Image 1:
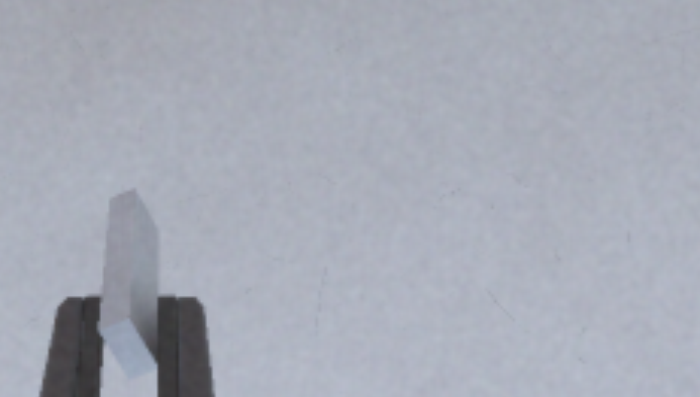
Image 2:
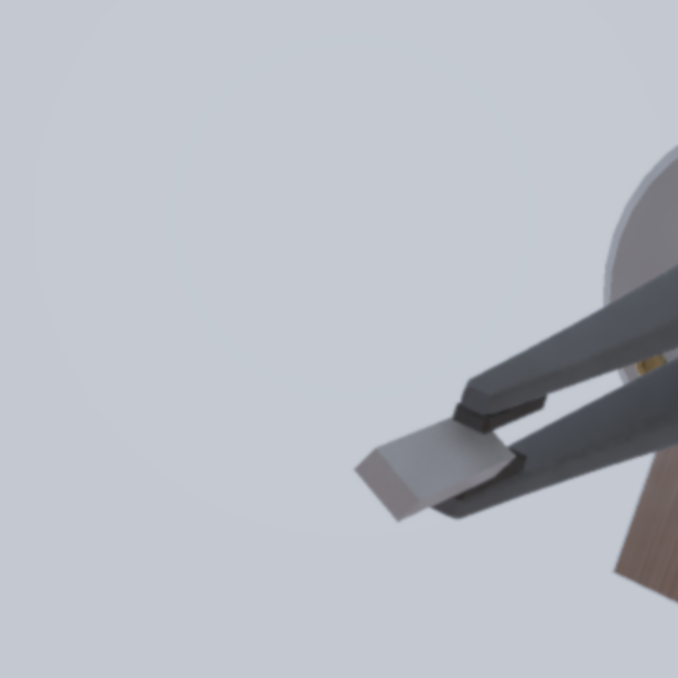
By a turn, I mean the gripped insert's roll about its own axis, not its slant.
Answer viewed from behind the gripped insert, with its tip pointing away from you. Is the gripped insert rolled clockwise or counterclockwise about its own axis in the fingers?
counterclockwise

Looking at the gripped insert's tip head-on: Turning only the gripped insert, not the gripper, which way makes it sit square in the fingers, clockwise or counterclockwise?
counterclockwise

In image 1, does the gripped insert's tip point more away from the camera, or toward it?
away

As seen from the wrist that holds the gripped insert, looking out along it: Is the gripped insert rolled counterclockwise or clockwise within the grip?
counterclockwise
